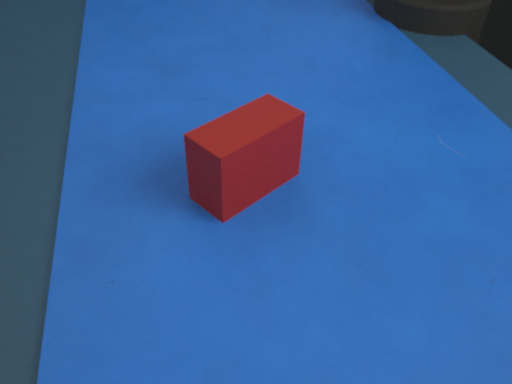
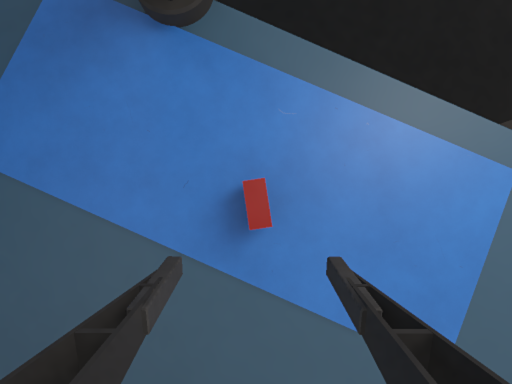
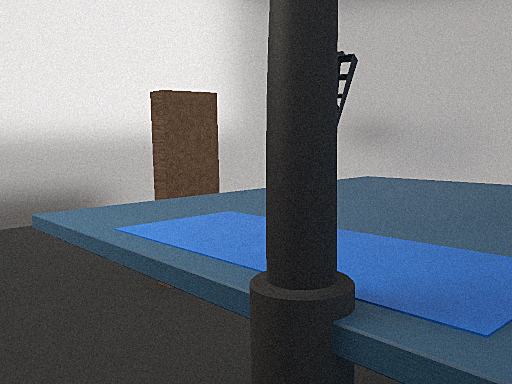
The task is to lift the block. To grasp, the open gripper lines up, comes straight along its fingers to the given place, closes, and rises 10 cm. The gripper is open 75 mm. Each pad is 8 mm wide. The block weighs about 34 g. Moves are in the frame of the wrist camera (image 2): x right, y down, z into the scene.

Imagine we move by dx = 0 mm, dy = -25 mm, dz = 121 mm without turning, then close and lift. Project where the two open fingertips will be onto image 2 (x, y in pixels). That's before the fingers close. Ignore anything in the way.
(218, 205) and (292, 205)

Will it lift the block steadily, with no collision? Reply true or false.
true

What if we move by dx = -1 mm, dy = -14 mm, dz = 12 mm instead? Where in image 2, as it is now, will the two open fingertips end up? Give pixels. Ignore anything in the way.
(187, 234) and (317, 234)

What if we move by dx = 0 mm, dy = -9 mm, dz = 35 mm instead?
(198, 236) and (311, 236)
